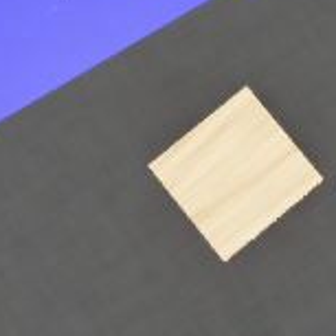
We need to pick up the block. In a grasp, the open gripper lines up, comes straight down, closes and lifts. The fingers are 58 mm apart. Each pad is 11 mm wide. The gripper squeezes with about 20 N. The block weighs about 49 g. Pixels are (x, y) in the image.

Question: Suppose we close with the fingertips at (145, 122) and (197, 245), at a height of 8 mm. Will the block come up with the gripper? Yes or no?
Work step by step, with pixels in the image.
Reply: Way in: a finger hits the block at (207, 240).
Answer: No
